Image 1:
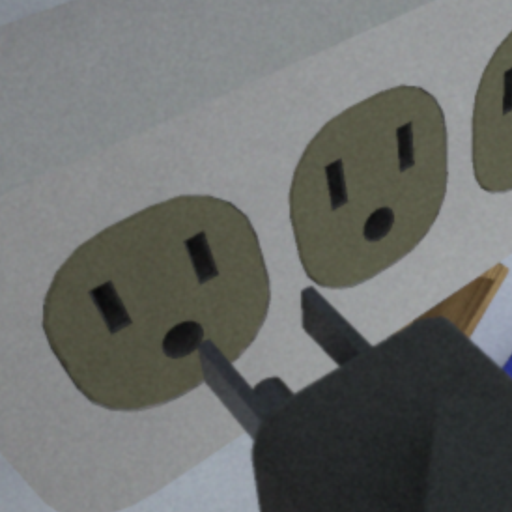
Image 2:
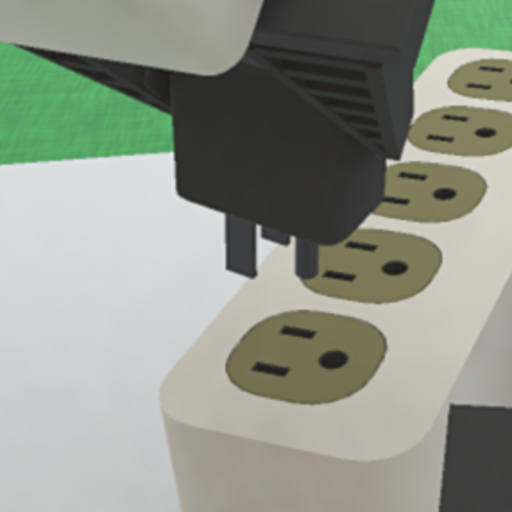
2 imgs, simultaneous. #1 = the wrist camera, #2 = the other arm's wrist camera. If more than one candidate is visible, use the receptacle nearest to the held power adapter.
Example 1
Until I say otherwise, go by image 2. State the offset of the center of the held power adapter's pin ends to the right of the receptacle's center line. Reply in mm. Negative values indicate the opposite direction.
-3
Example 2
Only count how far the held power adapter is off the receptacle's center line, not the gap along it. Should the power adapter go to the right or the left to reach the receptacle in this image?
The right
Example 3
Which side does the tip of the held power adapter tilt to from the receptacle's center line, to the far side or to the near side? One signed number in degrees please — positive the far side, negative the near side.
4
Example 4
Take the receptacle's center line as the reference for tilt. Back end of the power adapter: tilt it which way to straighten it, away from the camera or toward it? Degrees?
Away from the camera, 4°
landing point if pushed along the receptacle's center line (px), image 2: (290, 342)
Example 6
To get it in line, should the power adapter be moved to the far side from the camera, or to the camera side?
To the camera side, 5 mm.
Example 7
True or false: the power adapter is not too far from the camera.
False
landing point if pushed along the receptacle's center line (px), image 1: (176, 273)
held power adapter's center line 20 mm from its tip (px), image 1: (369, 482)
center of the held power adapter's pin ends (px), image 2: (280, 265)
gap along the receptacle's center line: 19 mm
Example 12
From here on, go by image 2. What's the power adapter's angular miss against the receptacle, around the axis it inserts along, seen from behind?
5 degrees clockwise
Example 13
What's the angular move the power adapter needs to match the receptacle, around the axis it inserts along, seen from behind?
5 degrees counterclockwise
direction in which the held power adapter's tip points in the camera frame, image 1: [-0.66, -0.63, 0.40]
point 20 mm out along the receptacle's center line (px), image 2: (297, 273)
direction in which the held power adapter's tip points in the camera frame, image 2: [-0.08, 0.85, 0.51]
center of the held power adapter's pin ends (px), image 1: (260, 359)
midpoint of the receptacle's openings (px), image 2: (307, 354)
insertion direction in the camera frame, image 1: [-0.66, -0.56, 0.50]
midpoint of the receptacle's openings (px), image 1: (170, 310)
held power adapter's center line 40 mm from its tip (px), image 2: (281, 88)
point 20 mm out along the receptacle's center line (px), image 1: (253, 401)
